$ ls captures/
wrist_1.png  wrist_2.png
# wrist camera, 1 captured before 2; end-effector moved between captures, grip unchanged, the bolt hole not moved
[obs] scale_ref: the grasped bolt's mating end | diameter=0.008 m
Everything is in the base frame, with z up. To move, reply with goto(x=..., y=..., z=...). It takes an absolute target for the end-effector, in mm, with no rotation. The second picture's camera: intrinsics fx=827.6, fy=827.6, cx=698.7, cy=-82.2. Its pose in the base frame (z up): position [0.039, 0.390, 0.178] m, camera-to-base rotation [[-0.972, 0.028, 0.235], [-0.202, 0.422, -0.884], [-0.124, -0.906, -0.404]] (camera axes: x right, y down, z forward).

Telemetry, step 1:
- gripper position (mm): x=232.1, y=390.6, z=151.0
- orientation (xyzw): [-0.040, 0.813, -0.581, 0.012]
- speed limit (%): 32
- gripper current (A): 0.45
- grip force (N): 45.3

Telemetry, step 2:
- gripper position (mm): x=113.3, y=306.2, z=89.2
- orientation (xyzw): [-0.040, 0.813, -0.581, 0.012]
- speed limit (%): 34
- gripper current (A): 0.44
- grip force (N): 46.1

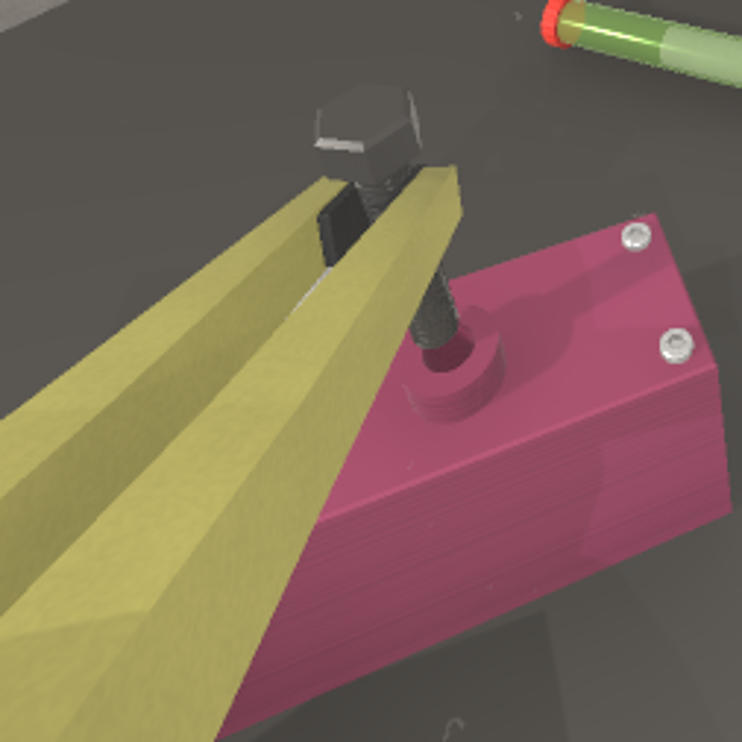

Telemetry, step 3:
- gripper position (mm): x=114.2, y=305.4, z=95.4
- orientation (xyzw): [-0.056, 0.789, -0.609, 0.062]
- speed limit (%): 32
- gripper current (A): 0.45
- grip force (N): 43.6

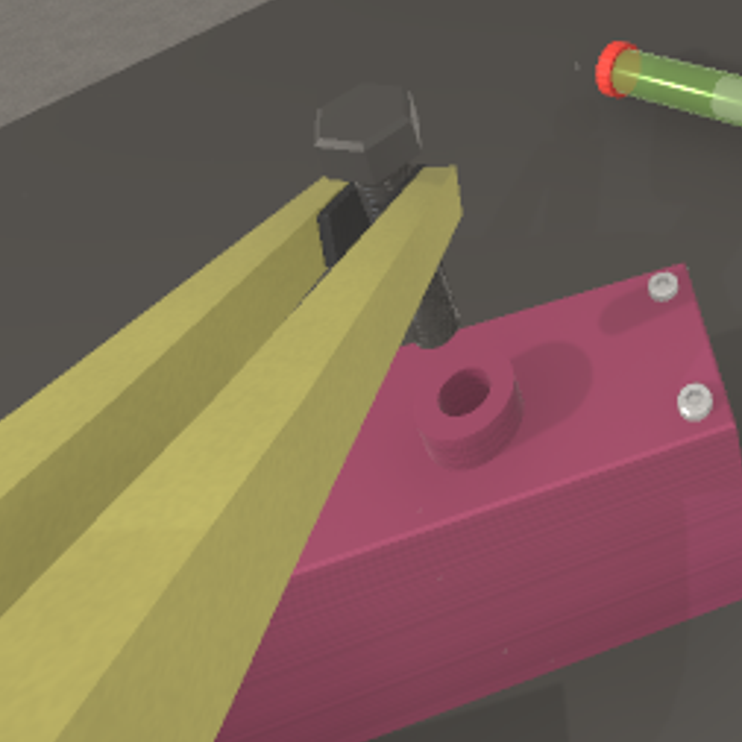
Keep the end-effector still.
goto(x=114.2, y=305.4, z=95.4)
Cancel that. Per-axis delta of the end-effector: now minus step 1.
x=-117.9, y=-85.2, z=-55.6
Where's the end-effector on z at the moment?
95.4
